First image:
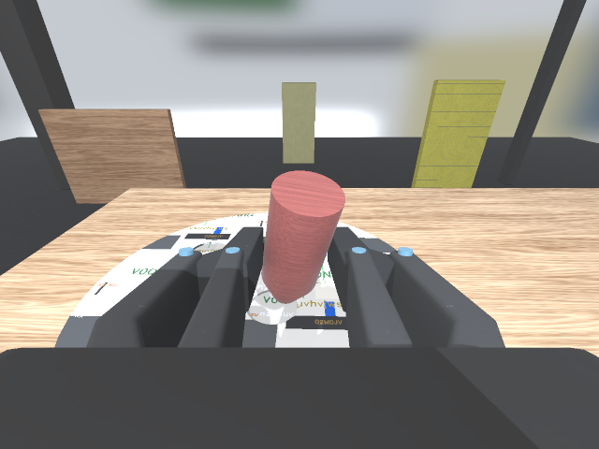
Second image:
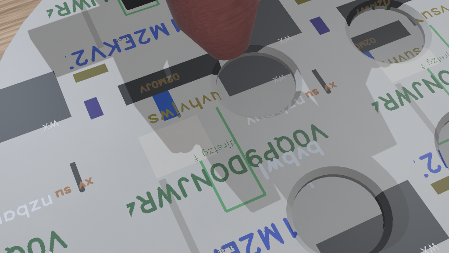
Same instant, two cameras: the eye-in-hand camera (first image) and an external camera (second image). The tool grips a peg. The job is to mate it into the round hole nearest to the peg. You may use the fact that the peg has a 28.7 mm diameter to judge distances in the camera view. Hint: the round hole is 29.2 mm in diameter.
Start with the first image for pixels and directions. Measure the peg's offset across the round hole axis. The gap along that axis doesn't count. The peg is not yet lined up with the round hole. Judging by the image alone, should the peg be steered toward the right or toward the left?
Toward the left

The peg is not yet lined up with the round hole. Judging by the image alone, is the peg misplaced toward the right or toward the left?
Toward the right

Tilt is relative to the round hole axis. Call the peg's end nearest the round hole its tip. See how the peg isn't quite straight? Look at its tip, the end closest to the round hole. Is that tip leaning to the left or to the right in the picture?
Left

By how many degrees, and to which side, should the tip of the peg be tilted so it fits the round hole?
7.8° to the right

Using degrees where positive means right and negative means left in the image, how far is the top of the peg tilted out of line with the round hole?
7.8°

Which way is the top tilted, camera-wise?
Toward the camera.

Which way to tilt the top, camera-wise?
Away from the camera.

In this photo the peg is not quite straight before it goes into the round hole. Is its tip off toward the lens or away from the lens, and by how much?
Away from the lens, 15.6°

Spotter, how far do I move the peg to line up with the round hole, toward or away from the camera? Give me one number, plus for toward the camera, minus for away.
-7.9 mm

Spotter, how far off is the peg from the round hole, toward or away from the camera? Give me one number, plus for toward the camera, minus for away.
+7.9 mm

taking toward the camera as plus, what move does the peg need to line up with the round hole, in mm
-7.9 mm
